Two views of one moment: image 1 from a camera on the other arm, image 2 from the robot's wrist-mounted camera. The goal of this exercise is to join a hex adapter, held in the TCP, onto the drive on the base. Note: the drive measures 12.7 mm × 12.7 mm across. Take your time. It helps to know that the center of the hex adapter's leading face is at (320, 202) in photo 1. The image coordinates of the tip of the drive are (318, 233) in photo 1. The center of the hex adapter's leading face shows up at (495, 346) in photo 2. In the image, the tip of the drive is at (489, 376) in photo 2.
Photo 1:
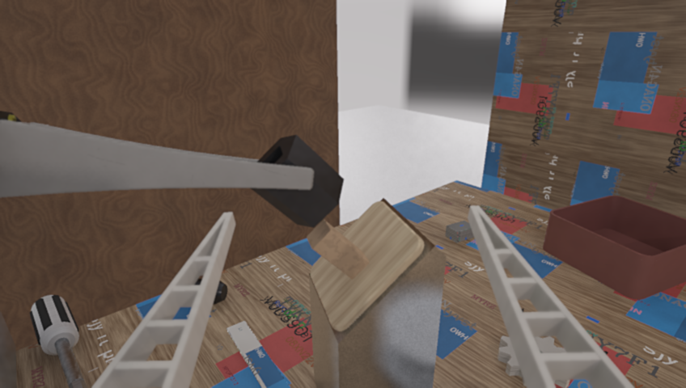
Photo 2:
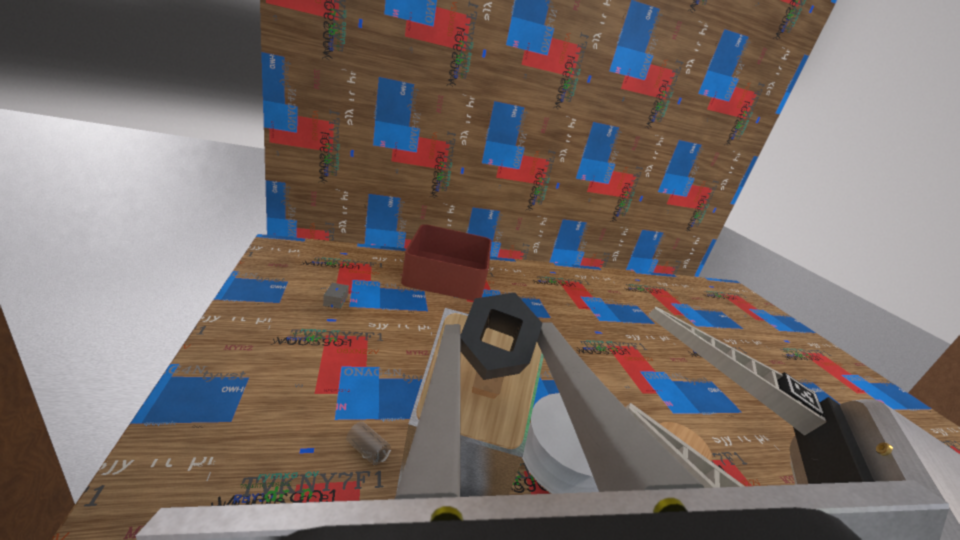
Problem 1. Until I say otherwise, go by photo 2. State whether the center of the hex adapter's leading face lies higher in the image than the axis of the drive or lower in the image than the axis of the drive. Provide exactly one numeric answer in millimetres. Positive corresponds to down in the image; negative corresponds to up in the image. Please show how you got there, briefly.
Leading end at (495, 346), drive at (489, 376)
Gap along the axis ≈ 10.1 mm
Pushed straight on, it lands at (493, 350)
Its miss has a component of 26.6 px up in the image
Scale that way ≈ 2.19 px/mm
Offset = 26.6 / 2.19 = 12.1 mm
=> -12.1

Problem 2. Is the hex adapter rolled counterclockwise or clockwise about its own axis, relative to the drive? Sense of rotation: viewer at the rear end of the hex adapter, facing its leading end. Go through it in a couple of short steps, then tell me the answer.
Across its leading end, its midline runs from (466, 335) to (524, 356)
Matched to the drive, that would run from (466, 337) to (525, 354)
So it's rolled about 5° clockwise
=> clockwise

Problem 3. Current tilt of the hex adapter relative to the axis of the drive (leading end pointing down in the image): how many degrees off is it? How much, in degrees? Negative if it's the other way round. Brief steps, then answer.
Leading end at (495, 346)
30 mm back along its center line: (501, 330)
If it were straight, that would be at (501, 330)
The difference has a component of 0.3 px down in the image
At about 2.62 px/mm, that's 0.3 / 2.62 = 0.1 mm
Its rear end leans asin(0.1 / 30) = 0° that way
=> 0

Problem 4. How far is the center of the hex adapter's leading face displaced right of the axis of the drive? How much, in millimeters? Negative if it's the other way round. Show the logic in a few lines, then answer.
Leading end at (495, 346), drive at (489, 376)
Gap along the axis ≈ 10.1 mm
Pushed straight on, it lands at (493, 350)
Its miss has a component of 4.6 px right
Scale that way ≈ 2.16 px/mm
Offset = 4.6 / 2.16 = 2.1 mm
=> 2.1
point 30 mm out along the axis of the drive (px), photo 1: (272, 197)
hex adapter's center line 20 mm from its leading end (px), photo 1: (290, 176)
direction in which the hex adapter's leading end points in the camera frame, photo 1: [0.66, 0.59, 0.47]
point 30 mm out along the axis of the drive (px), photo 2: (494, 367)
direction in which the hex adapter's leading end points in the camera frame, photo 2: [-0.04, 0.37, 0.93]
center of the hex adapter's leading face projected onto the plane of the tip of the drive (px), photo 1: (335, 214)

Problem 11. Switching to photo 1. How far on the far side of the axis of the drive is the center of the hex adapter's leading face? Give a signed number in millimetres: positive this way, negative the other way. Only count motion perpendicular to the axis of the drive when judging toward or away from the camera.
-0.9

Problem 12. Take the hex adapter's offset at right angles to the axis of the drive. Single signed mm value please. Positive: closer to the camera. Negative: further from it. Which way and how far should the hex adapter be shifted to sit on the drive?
-0.9
